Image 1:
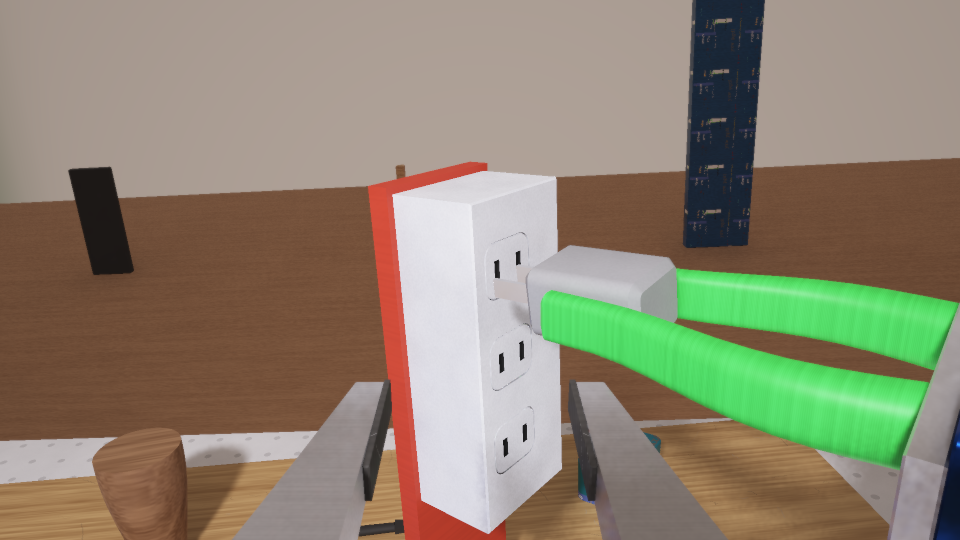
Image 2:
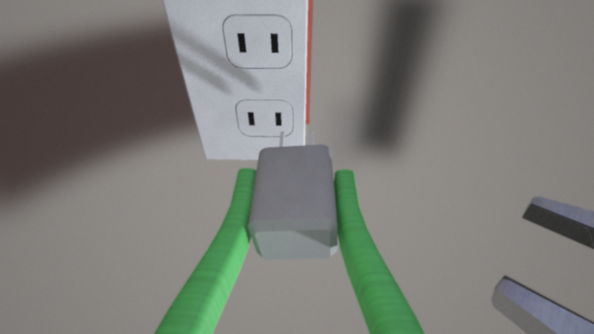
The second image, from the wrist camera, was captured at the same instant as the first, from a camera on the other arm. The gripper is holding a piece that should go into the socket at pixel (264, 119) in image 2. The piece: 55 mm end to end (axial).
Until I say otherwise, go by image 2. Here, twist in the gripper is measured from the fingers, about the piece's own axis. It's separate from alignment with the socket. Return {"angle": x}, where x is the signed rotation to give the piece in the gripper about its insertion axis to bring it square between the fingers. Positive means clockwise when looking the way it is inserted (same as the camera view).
{"angle": 5.0}
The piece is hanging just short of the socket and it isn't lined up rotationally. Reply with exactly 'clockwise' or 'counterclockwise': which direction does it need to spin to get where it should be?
clockwise
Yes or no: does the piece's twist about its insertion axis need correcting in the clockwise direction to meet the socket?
Yes
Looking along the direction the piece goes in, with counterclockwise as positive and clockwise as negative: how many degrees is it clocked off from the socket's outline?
5.0°
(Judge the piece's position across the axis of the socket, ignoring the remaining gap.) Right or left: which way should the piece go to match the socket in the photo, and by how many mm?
Left, 15.3 mm
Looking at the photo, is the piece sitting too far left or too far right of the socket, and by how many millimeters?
Too far right, 15.3 mm
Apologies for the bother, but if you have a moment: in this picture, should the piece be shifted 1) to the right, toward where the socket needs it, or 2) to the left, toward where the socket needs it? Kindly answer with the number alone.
2
